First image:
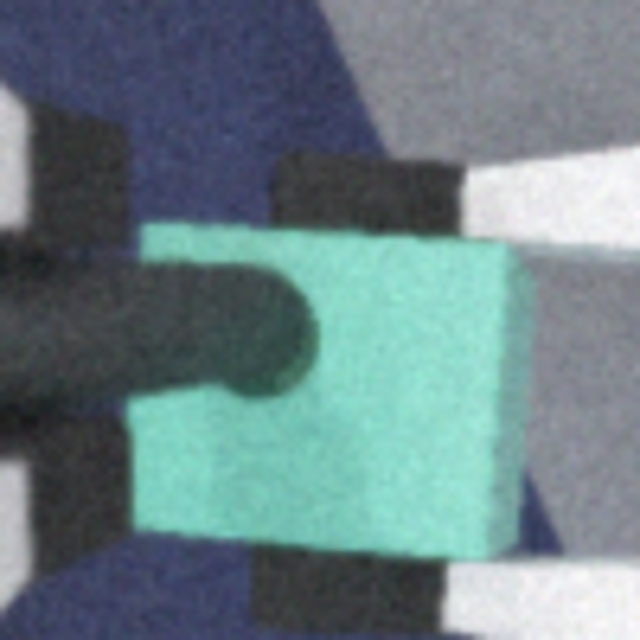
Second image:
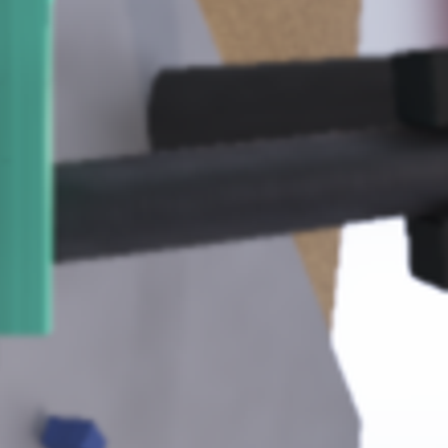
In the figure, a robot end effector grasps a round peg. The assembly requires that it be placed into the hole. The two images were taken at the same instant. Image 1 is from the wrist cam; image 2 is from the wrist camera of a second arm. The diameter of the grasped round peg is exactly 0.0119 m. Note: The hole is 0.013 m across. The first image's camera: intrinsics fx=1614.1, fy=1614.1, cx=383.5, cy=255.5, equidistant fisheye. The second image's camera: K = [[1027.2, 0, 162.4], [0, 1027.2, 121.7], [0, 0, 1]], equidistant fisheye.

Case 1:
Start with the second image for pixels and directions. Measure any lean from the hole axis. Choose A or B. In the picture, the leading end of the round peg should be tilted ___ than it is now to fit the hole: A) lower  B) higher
B
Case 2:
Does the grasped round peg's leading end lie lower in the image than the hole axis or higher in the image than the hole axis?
lower
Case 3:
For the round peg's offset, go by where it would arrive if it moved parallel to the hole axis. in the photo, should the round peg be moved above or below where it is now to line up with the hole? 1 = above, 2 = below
1
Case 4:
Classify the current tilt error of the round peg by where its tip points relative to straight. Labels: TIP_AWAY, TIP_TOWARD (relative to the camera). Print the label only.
TIP_TOWARD
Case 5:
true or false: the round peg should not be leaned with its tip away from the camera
false
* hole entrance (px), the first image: (259, 337)
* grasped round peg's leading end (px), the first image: (252, 321)
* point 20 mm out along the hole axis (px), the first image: (206, 321)
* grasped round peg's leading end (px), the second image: (47, 214)
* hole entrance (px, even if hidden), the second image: (40, 201)
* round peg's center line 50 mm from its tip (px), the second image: (431, 168)
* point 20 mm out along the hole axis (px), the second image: (209, 201)
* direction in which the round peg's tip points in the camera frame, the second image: [-0.97, 0.10, -0.22]
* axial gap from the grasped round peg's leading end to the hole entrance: 0.9 mm
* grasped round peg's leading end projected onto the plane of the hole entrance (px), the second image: (39, 214)
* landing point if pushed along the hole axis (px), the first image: (254, 322)
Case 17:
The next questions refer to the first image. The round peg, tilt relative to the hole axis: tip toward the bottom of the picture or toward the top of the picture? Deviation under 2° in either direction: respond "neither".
up
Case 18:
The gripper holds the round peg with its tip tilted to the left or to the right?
The tip is tilted to the right.
